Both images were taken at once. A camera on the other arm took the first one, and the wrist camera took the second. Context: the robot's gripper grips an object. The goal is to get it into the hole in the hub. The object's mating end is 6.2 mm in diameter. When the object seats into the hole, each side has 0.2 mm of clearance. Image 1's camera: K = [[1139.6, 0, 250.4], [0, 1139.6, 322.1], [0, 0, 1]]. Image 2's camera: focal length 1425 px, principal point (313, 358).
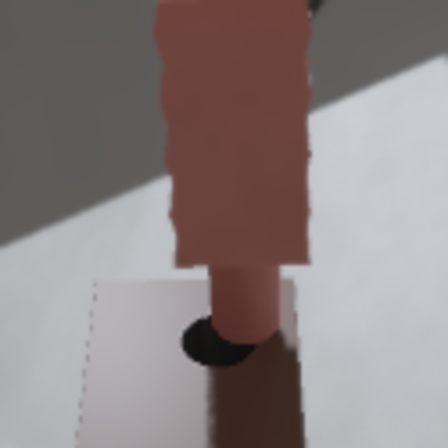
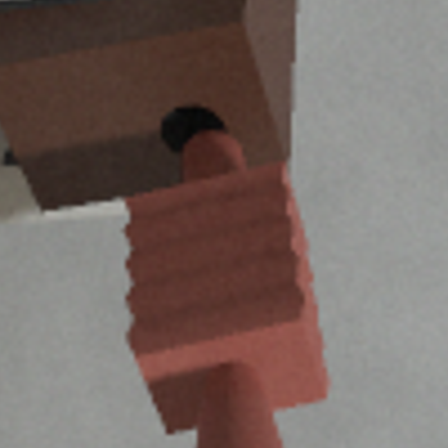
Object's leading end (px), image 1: (246, 326)
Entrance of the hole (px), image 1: (218, 340)
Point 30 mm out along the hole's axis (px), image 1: (209, 37)
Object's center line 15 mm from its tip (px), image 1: (240, 177)
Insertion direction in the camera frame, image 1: [0.00, 0.72, 0.69]
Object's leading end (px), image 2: (211, 152)
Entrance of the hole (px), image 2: (193, 132)
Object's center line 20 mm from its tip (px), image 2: (223, 281)
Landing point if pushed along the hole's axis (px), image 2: (211, 149)
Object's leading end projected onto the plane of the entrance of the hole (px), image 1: (246, 330)
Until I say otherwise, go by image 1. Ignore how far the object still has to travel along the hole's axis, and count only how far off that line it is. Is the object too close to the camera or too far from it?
Too far
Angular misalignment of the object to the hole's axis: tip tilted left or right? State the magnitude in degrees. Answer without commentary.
1.4° right
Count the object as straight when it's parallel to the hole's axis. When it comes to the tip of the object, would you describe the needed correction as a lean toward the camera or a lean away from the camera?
Away
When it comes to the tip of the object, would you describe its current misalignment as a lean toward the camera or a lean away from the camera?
Toward
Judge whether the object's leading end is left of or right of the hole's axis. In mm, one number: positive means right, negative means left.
2.5
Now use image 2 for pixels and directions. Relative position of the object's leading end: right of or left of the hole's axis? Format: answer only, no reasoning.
Right
